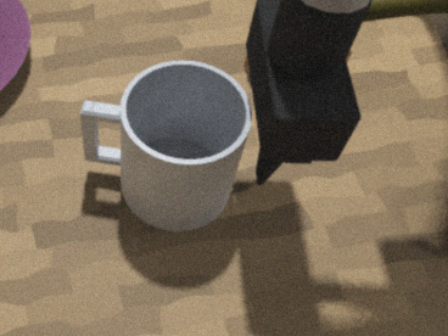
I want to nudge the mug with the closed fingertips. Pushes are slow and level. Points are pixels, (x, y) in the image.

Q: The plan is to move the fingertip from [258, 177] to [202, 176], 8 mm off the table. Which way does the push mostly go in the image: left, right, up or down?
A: left

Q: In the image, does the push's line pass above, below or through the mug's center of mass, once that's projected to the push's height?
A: Through it

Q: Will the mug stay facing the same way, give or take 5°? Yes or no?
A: Yes
